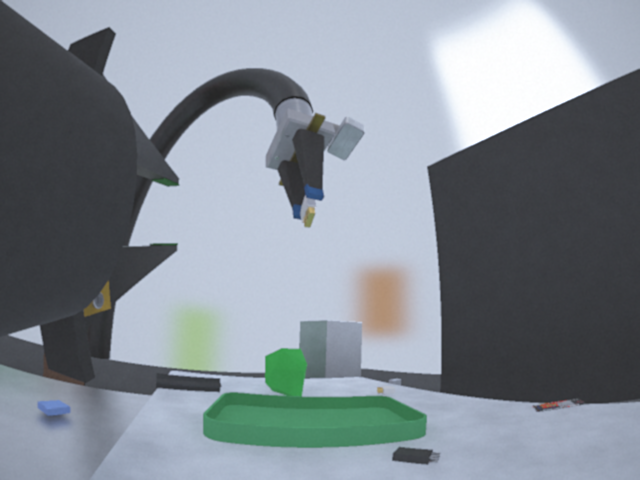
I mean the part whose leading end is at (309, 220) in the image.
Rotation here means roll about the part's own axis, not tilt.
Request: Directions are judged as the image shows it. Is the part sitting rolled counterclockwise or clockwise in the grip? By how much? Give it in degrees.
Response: Counterclockwise, 10 degrees

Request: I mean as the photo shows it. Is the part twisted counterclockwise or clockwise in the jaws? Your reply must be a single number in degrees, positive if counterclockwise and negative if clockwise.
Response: 10

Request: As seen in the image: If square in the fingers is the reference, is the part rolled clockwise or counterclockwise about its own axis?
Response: Counterclockwise

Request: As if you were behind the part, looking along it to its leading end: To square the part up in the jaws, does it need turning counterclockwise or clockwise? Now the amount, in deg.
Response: Counterclockwise, 10 degrees
